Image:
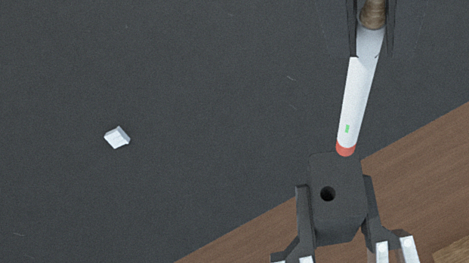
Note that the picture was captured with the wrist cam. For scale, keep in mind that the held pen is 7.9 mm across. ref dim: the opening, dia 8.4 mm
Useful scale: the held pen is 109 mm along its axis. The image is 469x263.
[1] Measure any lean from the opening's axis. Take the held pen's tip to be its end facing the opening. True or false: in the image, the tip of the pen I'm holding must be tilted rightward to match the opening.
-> False

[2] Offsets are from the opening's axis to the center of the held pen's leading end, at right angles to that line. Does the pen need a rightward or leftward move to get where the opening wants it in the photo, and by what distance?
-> Leftward, 2.2 mm

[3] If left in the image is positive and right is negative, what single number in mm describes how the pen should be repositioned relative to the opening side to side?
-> +2.2 mm

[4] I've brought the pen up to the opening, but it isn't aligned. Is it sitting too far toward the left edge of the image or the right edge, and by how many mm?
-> The right edge, 2.2 mm
